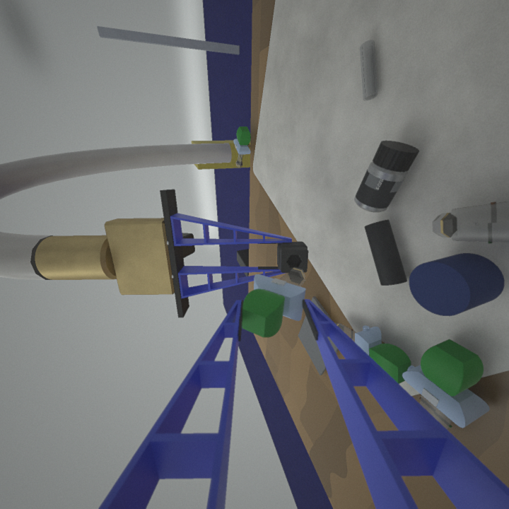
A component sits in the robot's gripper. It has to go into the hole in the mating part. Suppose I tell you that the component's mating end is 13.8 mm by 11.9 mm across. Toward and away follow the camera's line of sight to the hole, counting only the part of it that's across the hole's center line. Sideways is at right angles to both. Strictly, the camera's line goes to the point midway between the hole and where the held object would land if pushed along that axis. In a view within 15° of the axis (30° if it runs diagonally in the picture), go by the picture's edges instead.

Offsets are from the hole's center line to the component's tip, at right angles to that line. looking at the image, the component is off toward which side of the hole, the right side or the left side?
the left side
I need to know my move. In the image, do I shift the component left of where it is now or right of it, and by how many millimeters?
Right of it, 1.6 mm
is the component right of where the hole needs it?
no
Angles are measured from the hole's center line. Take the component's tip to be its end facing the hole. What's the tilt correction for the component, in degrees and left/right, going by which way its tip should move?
27° left
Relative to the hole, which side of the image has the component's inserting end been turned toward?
Right
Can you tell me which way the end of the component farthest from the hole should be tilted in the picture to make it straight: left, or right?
Right
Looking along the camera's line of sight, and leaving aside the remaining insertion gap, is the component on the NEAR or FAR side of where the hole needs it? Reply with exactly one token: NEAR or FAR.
FAR
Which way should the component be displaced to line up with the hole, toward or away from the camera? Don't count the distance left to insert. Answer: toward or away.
toward
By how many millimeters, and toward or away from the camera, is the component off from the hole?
3.6 mm away from the camera.
